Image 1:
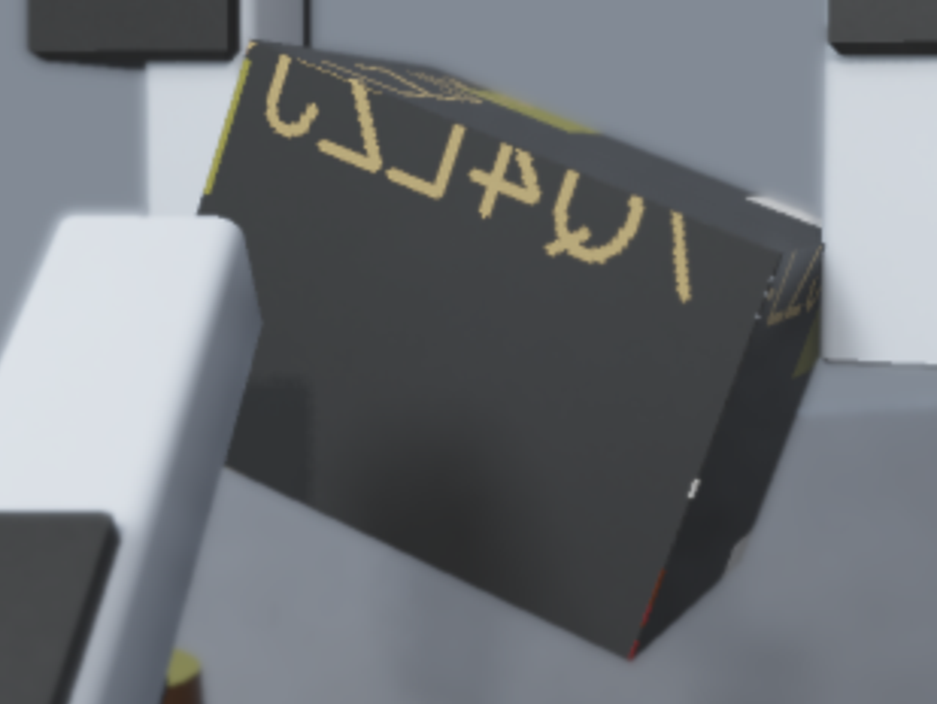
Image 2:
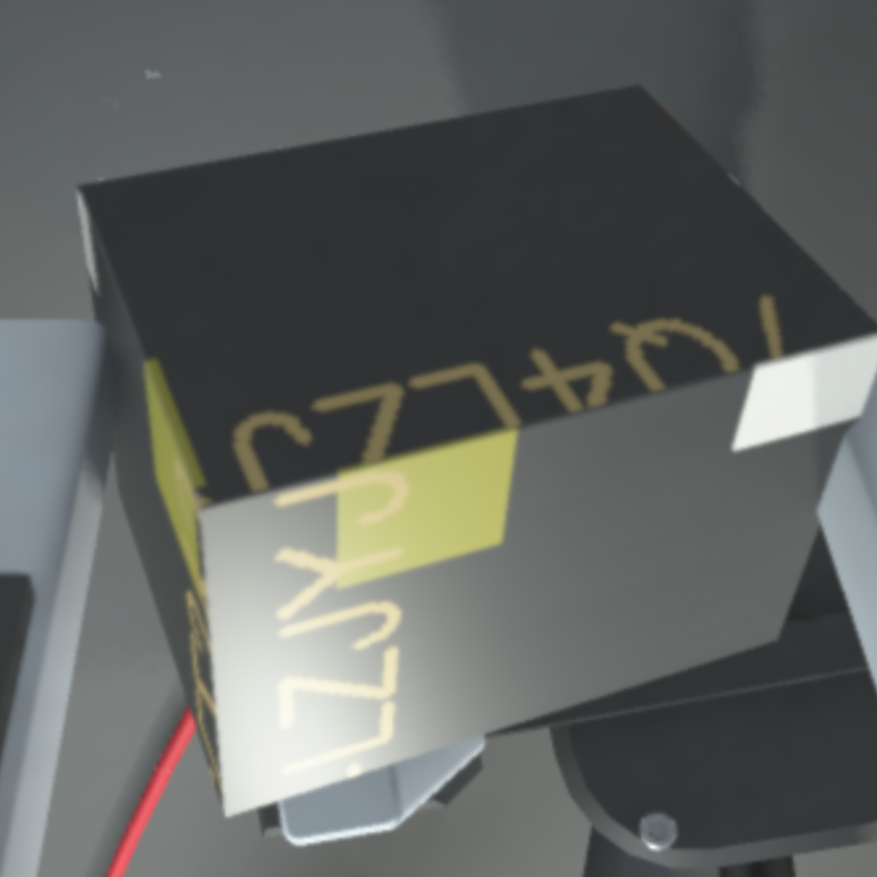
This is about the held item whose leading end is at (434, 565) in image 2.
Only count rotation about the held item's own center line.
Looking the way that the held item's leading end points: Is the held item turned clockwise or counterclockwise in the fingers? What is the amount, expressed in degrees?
20 degrees counterclockwise
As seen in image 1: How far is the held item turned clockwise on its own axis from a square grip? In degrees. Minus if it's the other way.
20
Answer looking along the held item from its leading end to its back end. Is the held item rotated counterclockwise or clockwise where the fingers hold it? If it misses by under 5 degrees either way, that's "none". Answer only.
Clockwise
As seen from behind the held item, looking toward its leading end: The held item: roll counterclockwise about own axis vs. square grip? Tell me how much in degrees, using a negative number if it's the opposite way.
20
